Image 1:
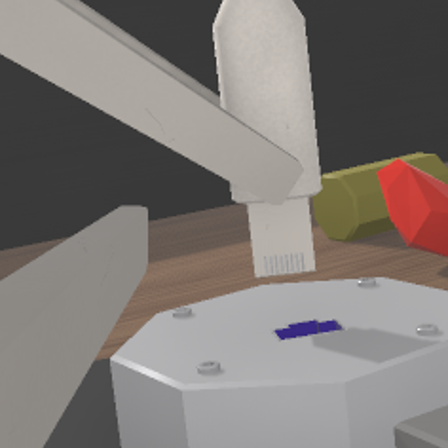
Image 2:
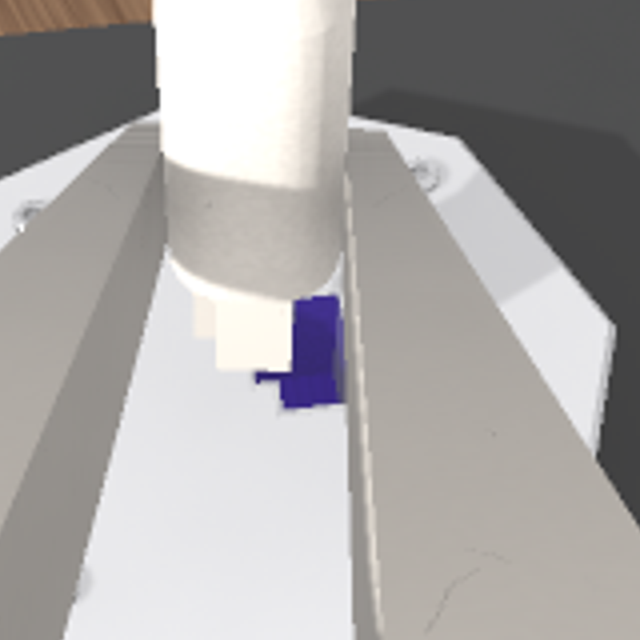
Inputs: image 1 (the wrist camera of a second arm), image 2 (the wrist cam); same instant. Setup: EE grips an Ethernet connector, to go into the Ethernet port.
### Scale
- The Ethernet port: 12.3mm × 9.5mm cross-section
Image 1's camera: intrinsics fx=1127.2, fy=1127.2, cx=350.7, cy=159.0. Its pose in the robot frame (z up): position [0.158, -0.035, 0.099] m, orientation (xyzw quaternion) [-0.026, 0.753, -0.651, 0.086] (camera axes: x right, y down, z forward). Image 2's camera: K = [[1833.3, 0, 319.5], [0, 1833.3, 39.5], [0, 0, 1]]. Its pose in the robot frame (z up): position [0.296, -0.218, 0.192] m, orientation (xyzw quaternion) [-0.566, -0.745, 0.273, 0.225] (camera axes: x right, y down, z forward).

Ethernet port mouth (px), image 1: (308, 329)
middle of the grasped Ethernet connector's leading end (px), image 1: (285, 271)
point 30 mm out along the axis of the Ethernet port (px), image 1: (292, 175)
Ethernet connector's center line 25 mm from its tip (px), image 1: (271, 143)
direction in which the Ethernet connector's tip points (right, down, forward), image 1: [0.10, 0.99, 0.14]
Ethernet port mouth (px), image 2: (311, 351)
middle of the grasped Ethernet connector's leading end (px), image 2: (256, 317)
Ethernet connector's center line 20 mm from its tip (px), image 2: (256, 186)
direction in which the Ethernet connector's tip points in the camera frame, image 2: [-0.03, 0.66, 0.75]
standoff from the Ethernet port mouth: 10.7 mm
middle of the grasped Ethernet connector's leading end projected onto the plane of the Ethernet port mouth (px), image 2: (256, 378)
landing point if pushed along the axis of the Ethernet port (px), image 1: (290, 324)
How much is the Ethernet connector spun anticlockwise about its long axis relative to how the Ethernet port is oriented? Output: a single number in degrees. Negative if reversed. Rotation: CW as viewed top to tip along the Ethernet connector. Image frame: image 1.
-10
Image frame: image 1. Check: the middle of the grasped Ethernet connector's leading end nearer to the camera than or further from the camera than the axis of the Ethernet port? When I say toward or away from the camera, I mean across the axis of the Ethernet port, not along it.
further
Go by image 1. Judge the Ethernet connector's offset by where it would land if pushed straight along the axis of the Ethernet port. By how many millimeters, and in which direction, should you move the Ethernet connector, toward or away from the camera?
5.1 mm toward the camera
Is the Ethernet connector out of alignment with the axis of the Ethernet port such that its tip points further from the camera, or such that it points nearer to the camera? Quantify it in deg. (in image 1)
0°
